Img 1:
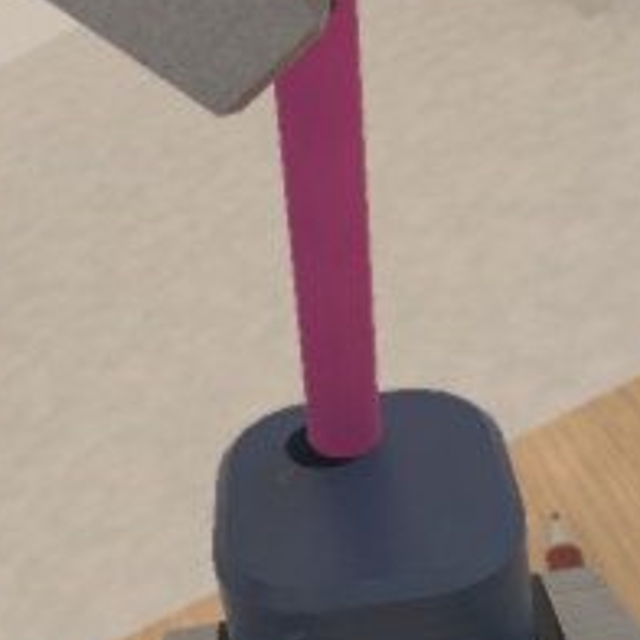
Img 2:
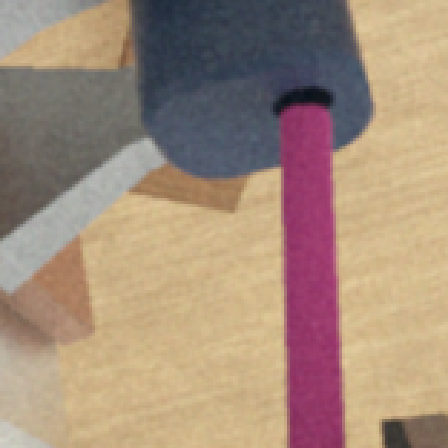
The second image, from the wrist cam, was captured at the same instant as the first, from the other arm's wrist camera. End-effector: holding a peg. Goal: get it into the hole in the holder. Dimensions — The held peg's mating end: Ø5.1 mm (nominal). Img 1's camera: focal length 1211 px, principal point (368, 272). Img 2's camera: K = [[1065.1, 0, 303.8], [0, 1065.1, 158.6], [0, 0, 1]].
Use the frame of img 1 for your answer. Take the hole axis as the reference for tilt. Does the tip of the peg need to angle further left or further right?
Further right
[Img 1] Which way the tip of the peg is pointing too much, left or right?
It points too much to the left.
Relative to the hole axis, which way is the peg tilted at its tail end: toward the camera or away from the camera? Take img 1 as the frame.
Toward
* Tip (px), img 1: (344, 432)
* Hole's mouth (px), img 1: (328, 442)
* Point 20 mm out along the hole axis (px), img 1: (287, 186)
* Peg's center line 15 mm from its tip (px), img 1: (331, 260)
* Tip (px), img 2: (305, 117)
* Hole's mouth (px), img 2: (303, 104)
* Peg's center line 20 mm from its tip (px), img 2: (311, 310)
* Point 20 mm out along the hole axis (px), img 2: (340, 288)
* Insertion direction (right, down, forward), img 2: [-0.17, -0.86, 0.49]
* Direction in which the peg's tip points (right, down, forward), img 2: [-0.03, -0.91, 0.41]
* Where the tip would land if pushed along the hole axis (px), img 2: (303, 110)
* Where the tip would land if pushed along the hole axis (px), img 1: (345, 441)
